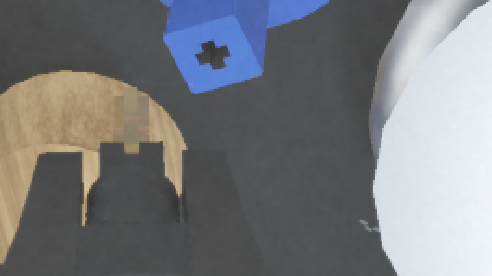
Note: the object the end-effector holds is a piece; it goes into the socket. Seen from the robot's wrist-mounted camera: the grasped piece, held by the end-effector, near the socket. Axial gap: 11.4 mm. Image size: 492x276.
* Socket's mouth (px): [213, 55]
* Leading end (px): [131, 101]
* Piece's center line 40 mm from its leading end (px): [133, 259]
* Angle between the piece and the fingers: 0°
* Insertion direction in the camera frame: [0.12, -0.59, 0.80]
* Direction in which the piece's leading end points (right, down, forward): [-0.03, -0.38, 0.93]
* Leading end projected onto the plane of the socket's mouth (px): [142, 48]
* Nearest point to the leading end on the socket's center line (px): [204, 108]
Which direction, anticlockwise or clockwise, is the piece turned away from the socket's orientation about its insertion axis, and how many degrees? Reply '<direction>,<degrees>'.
clockwise,23
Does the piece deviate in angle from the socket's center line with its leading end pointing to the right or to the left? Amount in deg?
Left, 6°
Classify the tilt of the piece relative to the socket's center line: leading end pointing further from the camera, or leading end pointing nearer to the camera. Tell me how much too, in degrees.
Further, 15°
